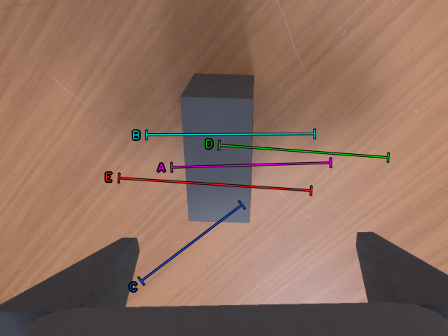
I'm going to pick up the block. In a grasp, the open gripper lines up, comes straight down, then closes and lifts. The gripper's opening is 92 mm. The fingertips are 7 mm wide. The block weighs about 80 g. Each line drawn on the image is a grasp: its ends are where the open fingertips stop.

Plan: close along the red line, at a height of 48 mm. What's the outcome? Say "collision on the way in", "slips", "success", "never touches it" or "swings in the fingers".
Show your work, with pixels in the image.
Open fingertips: (118, 178) and (311, 190)
Way in: clear.
Between the pads: nothing. They close 7 mm short of it.
Answer: never touches it
